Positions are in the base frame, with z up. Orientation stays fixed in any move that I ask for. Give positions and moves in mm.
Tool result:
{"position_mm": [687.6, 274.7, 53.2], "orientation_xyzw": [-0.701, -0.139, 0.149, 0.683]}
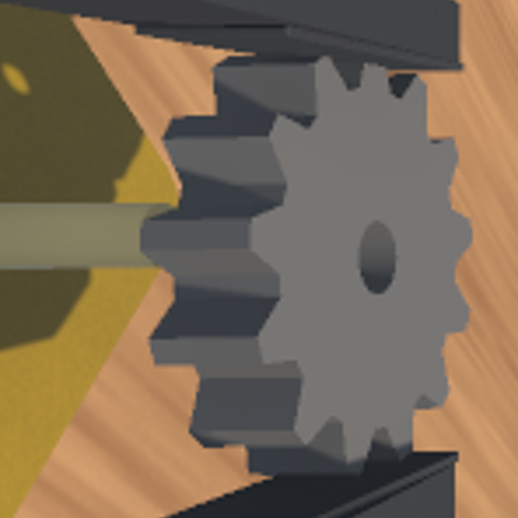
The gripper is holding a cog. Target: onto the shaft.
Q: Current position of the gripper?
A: [687.6, 274.7, 53.2]
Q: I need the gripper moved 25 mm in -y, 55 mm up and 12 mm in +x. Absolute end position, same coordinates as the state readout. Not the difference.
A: [699.6, 249.7, 108.2]
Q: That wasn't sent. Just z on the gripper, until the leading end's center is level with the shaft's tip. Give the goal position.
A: [687.6, 274.7, 41.4]
